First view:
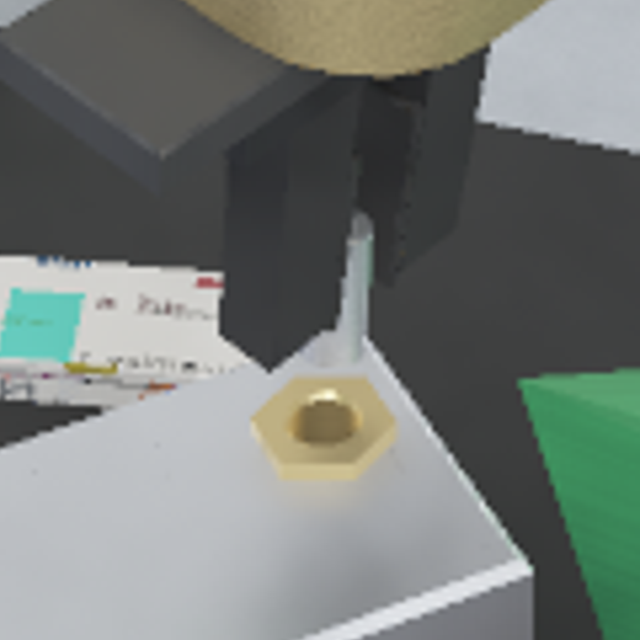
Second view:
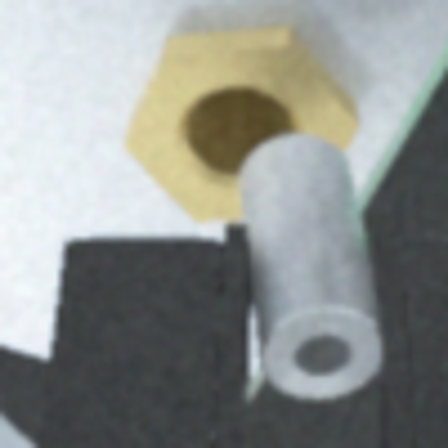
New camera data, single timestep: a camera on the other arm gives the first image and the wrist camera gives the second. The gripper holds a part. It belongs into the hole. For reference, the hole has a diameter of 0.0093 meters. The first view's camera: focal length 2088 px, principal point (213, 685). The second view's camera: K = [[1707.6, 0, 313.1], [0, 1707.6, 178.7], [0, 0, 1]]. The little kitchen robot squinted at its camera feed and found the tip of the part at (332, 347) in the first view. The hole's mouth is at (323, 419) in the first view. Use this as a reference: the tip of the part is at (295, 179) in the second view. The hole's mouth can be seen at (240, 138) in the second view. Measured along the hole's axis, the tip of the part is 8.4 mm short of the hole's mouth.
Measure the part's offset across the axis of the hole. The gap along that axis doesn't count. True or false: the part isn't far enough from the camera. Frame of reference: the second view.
True
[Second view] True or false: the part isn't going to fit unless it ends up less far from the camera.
False
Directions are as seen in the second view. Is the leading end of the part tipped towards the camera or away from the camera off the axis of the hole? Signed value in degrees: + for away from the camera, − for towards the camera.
-2
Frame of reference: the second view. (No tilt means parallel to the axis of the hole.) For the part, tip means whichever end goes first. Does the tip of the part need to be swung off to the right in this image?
Yes.
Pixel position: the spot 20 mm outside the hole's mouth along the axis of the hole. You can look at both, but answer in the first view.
(313, 304)
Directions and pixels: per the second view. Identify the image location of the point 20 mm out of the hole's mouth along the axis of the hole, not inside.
(231, 293)
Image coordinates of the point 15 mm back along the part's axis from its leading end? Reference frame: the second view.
(315, 309)
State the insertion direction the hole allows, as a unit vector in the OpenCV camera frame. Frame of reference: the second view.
[0.00, -0.60, 0.80]
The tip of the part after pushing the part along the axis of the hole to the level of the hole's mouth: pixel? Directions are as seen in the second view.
(296, 119)
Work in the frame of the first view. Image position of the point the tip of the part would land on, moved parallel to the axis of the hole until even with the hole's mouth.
(336, 394)
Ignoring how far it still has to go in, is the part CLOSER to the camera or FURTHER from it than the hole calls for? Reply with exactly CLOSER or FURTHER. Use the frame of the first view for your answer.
FURTHER
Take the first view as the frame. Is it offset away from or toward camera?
Away
